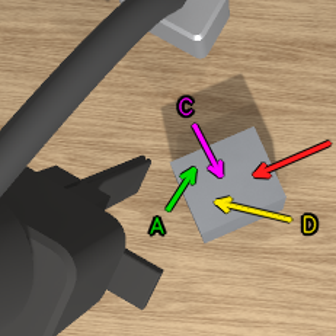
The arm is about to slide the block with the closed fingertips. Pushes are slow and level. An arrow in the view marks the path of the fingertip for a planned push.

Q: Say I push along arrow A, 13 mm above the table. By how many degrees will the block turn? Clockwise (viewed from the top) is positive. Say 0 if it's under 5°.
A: 29

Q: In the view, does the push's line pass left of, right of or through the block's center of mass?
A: Left of it

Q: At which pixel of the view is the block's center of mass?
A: (228, 186)

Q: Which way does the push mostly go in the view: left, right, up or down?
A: up

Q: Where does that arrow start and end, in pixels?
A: From (168, 209) to (193, 169)
